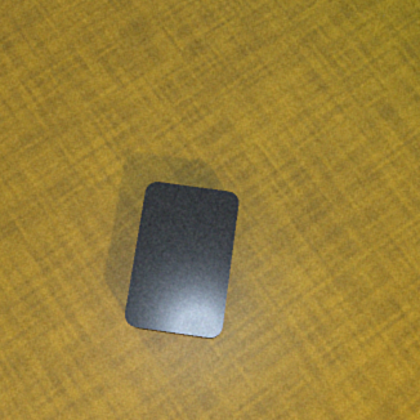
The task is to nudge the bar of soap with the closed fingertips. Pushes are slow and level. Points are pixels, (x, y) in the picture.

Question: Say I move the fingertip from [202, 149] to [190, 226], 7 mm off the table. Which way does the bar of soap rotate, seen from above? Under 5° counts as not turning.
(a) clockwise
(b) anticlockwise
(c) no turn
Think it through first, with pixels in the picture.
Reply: In the picture, it goes mostly down.
The center of mass is at [183, 261].
The push's line passes through the center of mass.
Pushing down, through the center of mass, slides it with almost no turn.
Answer: c
